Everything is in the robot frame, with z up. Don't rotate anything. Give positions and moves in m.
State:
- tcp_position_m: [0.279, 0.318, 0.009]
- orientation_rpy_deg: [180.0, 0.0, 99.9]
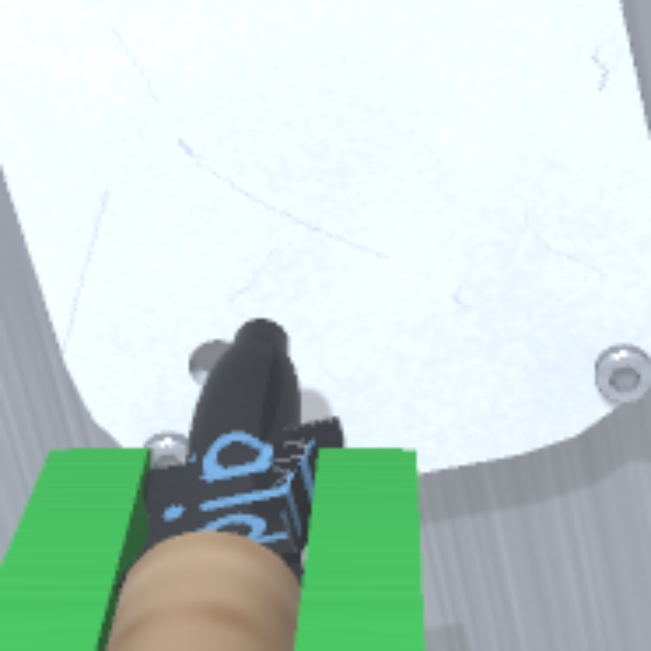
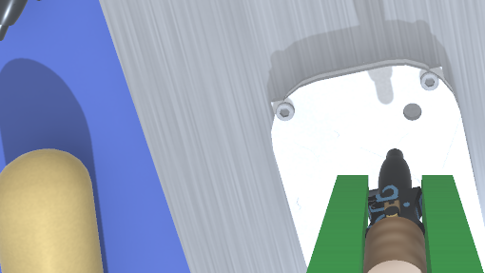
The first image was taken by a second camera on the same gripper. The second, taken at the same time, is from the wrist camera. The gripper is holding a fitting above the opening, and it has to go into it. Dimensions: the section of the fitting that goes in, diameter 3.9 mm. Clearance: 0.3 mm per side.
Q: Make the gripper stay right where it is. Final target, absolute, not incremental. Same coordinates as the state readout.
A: [0.279, 0.318, 0.009]
